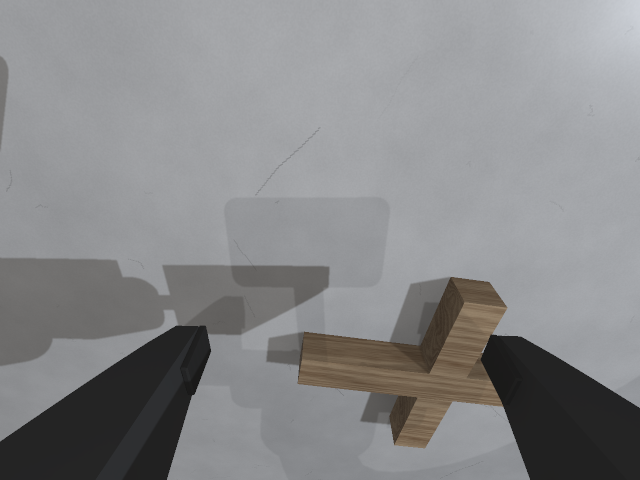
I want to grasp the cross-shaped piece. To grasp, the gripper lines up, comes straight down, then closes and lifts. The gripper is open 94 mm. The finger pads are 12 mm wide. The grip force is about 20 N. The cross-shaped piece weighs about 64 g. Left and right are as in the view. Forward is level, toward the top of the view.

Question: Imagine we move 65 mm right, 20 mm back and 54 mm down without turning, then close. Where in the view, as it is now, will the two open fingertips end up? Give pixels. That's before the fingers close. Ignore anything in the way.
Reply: (373, 287) and (557, 292)

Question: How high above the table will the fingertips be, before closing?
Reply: 4 mm

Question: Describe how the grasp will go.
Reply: It's held firmly, and lifts cleanly.
